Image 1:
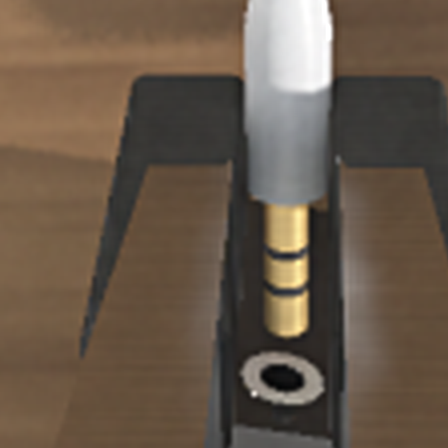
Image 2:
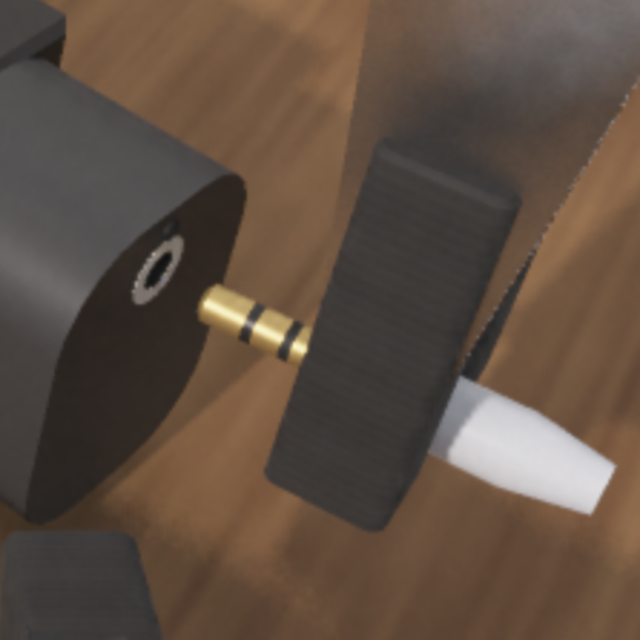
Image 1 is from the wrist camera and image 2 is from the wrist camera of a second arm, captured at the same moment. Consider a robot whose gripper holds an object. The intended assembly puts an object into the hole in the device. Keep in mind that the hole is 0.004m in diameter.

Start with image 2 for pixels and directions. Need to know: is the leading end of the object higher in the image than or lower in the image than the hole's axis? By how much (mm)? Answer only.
0.0 mm
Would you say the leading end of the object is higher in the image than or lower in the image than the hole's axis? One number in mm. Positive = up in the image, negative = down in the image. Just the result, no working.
0.0
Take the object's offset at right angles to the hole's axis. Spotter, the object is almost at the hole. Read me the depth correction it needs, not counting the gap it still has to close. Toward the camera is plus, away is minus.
+0.6 mm
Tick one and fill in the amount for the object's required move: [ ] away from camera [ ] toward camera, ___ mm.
Toward camera, 0.6 mm
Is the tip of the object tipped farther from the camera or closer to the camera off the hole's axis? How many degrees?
6° closer
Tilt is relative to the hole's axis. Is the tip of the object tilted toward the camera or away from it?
toward
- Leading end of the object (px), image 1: (286, 328)
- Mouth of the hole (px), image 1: (282, 378)
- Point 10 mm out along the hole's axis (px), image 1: (302, 279)
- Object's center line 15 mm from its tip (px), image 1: (287, 172)
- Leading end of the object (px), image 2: (204, 300)
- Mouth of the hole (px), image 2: (157, 270)
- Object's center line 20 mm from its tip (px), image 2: (423, 404)
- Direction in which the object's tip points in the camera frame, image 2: [-0.82, -0.43, 0.37]
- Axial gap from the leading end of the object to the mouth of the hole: 4.7 mm
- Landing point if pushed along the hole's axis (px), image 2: (159, 272)
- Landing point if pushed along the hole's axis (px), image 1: (277, 374)
